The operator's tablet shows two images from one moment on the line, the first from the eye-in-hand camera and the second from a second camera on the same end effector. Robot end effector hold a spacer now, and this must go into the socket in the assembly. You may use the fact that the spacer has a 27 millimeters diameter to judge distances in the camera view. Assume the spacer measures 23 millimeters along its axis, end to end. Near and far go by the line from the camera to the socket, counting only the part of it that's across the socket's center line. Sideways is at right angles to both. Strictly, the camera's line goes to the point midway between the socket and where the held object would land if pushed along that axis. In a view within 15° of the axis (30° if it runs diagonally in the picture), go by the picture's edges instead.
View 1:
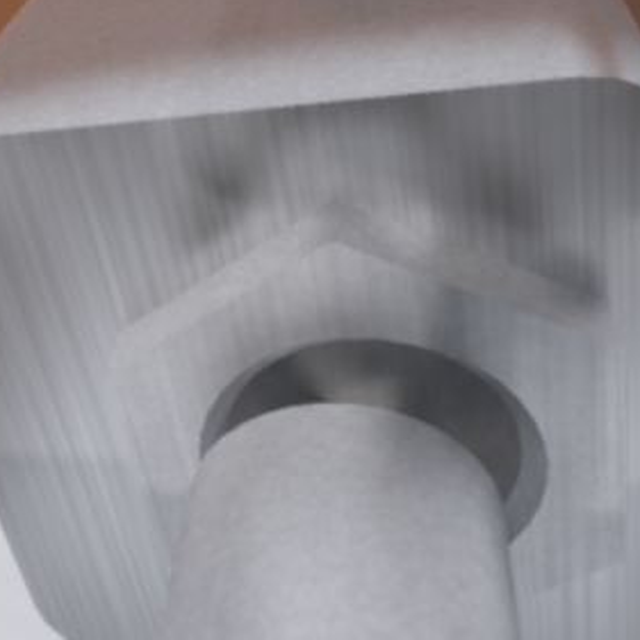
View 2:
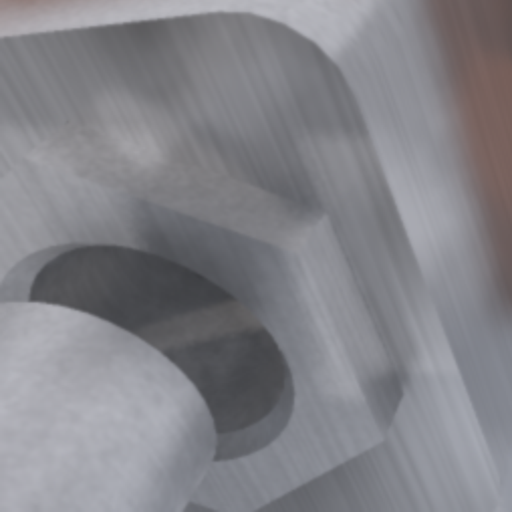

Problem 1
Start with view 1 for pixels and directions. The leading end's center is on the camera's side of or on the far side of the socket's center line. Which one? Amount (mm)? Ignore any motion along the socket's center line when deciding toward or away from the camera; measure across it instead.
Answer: camera's side, 0.9 mm
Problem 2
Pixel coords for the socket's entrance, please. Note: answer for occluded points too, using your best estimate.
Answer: [369, 470]
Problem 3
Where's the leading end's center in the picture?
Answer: [343, 520]
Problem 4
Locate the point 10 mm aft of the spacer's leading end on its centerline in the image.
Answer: [339, 628]
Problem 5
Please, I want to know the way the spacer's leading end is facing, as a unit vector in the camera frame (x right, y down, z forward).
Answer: [0.11, -0.46, 0.88]
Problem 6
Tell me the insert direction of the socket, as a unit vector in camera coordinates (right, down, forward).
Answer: [0.11, -0.47, 0.87]
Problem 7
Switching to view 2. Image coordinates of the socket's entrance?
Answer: [145, 361]
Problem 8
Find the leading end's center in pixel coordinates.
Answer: [80, 406]
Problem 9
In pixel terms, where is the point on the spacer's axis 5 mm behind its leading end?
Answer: [44, 451]
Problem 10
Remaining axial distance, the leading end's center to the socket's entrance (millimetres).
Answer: 6.6 mm
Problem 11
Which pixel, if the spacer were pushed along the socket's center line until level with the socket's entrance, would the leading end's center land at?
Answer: [123, 353]
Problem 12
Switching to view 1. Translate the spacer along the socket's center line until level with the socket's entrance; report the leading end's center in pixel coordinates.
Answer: [346, 461]
